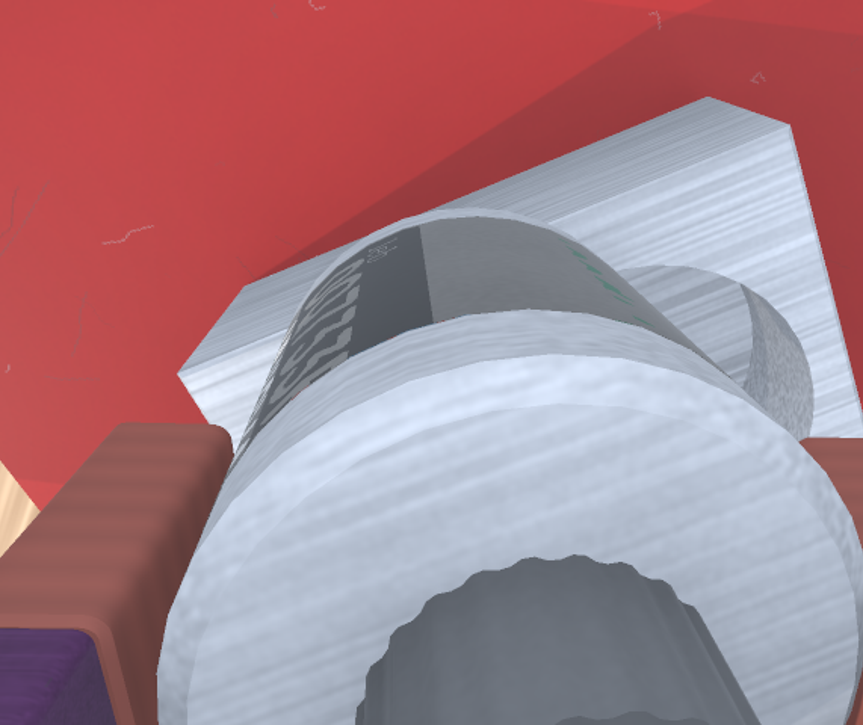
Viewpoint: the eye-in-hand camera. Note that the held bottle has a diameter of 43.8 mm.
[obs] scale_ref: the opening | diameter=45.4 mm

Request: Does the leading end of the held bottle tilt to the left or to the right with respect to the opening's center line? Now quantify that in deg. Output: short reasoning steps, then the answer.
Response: Leading end at (470, 388)
50 mm back along its center line: (534, 669)
If it were straight, that would be at (480, 713)
The difference has a component of 65.2 px to the right
At about 15.59 px/mm, that's 65.2 / 15.59 = 4.2 mm
Its rear end leans asin(4.2 / 50) = 5° that way, so its leading end points to the left
Answer: left, 5 degrees

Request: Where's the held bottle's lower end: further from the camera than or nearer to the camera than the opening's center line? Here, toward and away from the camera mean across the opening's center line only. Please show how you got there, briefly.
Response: Leading end at (470, 388), opening at (649, 428)
Gap along the axis ≈ 6.0 mm
Pushed straight in, it lands at (469, 368)
Its miss has a component of 104.2 px nearer to the camera
Scale that way ≈ 6.88 px/mm
Offset = 104.2 / 6.88 = 15.1 mm
Answer: nearer

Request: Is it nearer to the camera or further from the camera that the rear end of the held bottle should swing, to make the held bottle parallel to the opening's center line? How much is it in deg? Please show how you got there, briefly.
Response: Leading end at (470, 388)
50 mm back along its center line: (534, 669)
If it were straight, that would be at (480, 713)
The difference has a component of 26.1 px nearer to the camera
At about 11.95 px/mm, that's 26.1 / 11.95 = 2.2 mm
Its rear end leans asin(2.2 / 50) = 3° that way, so its leading end points further from the camera
Answer: further, 3 degrees

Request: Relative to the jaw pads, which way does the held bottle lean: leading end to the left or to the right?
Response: left
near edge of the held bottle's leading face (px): (420, 230)
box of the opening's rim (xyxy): [480, 265, 812, 567]
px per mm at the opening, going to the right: 7.5
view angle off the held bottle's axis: 22 degrees
